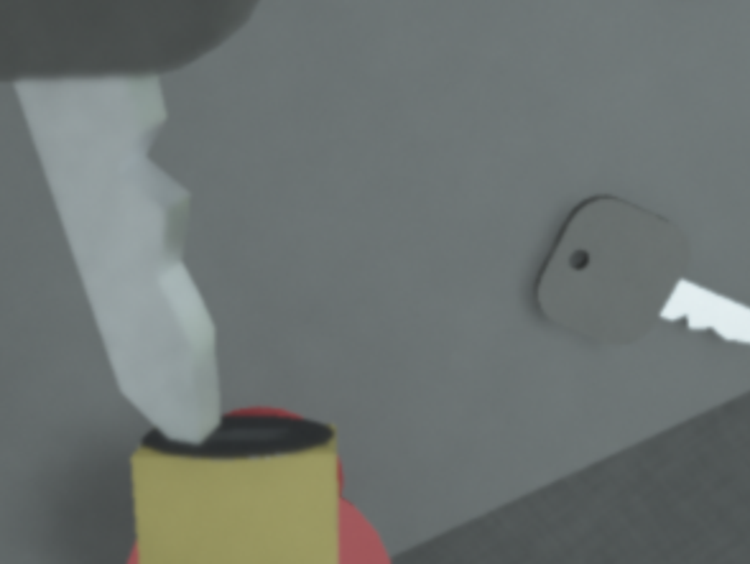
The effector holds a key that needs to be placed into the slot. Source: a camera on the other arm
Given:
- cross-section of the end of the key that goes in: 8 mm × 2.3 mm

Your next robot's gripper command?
Tilt the key's tail end 12° right and 18° farther from the camera, pivoting on its tip. Roll it 31° counterclockwise, as seen from its tail end. Shift the key 3.0 mm right and 9.9 mm farther from the camera. Then guide it straight in.
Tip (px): (194, 430)
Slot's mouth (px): (238, 435)
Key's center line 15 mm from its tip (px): (124, 205)
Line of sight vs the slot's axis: 77°
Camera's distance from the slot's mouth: 8.2 cm
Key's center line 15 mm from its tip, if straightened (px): (180, 183)
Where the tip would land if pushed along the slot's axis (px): (196, 473)
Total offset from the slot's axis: 10.3 mm
